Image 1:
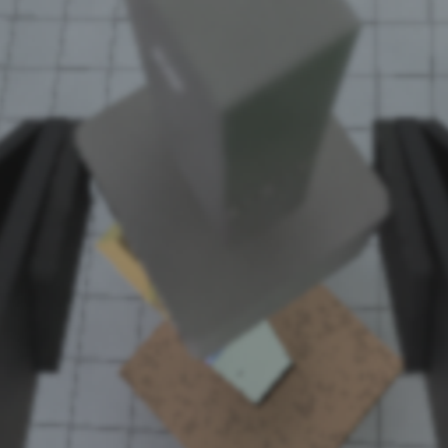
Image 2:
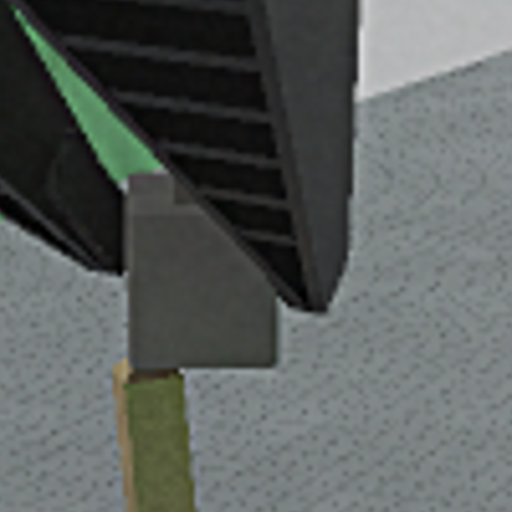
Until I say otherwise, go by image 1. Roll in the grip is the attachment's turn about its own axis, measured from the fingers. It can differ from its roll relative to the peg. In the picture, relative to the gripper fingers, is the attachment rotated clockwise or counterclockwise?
It's rotated counterclockwise.
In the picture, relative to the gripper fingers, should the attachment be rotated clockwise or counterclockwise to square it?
It should be rotated clockwise.
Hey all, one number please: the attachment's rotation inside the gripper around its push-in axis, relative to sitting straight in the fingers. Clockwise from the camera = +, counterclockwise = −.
-32°
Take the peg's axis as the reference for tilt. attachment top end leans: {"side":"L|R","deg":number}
{"side":"R","deg":6}
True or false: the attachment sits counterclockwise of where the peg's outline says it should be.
False.
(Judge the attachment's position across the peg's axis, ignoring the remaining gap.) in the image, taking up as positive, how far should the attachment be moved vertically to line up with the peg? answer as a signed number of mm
-1 mm
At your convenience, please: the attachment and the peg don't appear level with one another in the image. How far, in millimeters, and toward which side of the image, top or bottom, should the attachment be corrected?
Toward the bottom, 1 mm
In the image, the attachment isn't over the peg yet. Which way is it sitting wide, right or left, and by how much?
Right, 8 mm
